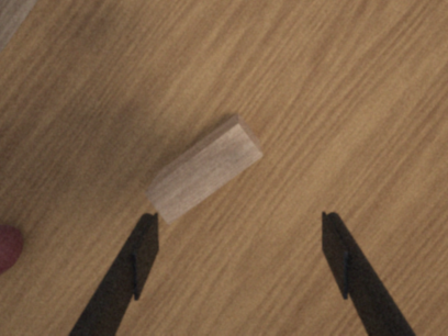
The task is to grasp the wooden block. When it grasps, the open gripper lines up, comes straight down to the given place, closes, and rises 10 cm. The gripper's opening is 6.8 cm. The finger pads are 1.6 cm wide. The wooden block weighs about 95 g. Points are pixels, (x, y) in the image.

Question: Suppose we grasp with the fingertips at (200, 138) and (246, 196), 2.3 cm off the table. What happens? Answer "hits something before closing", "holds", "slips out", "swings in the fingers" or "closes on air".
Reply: holds
